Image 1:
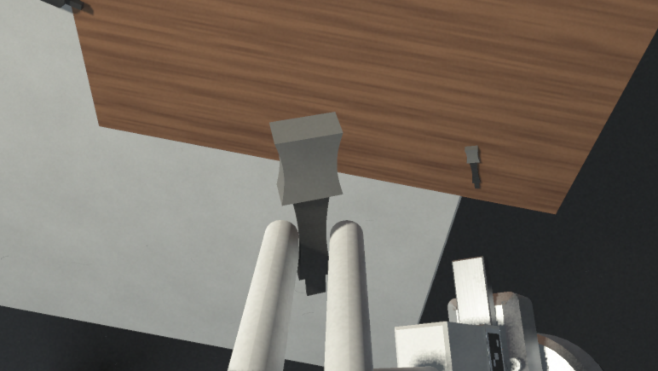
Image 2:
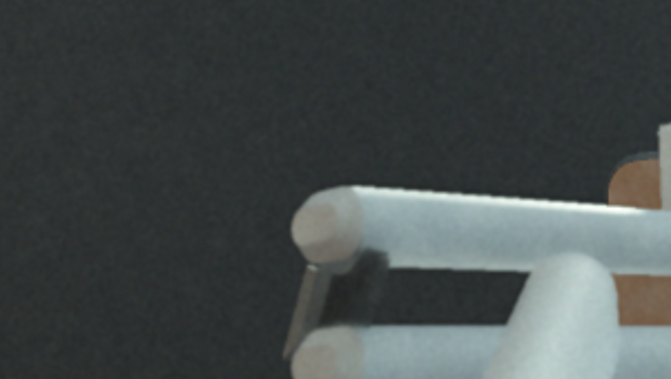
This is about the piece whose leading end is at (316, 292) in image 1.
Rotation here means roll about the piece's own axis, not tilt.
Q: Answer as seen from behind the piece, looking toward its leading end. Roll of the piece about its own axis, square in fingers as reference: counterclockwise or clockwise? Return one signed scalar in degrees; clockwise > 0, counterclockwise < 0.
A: -14
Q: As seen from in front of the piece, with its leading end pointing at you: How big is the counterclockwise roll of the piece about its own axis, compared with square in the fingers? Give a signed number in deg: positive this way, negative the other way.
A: -14
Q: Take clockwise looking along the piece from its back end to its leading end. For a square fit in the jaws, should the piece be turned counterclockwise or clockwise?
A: clockwise
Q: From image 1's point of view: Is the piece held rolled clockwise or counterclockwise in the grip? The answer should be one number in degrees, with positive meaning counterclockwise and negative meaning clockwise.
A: 14
